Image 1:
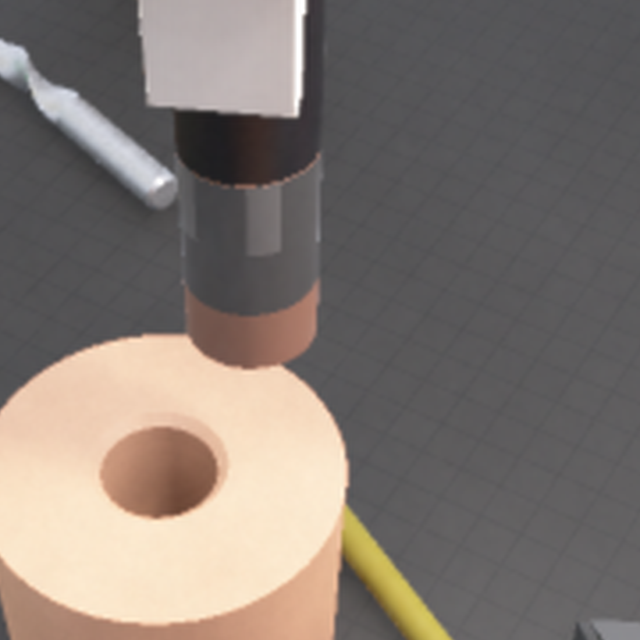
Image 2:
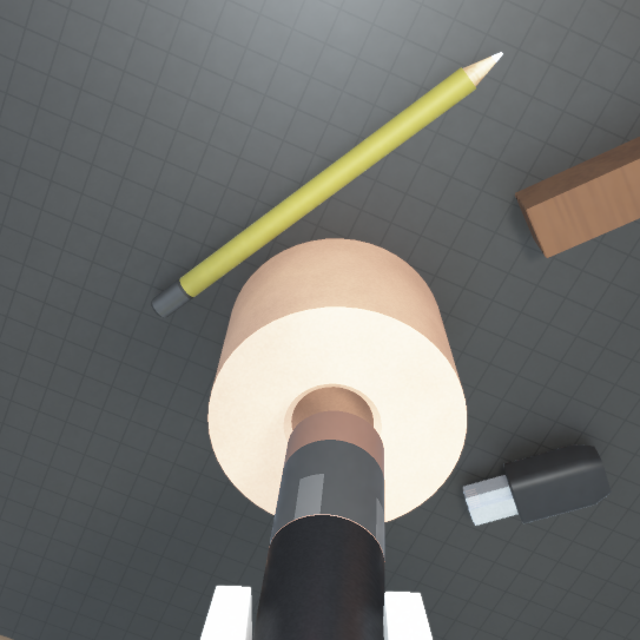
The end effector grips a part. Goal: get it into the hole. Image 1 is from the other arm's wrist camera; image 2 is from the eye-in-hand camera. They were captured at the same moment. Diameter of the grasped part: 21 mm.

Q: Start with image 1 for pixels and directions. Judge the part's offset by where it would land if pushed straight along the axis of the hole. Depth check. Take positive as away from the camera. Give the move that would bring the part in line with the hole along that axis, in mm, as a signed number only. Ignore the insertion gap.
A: +3.5

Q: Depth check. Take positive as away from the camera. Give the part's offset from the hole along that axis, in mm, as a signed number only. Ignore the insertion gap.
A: -3.5

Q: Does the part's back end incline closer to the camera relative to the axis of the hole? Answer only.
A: no

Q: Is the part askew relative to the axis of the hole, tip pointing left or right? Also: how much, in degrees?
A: right, 1°
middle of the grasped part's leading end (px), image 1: (251, 326)
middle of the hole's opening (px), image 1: (158, 464)
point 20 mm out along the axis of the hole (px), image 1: (152, 390)
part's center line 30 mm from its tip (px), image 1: (248, 168)
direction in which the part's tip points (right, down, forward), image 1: [0.03, 0.61, 0.79]
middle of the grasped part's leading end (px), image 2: (335, 451)
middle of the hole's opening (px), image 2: (332, 426)
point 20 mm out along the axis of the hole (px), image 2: (332, 470)
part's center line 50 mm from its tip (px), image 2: (320, 627)
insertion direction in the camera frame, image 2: [0.06, -0.39, 0.92]
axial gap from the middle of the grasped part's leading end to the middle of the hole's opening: 38.0 mm
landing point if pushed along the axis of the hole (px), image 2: (334, 368)
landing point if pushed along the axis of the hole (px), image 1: (251, 475)

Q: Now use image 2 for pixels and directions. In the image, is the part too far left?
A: No

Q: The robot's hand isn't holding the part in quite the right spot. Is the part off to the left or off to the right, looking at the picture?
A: It's off to the right.
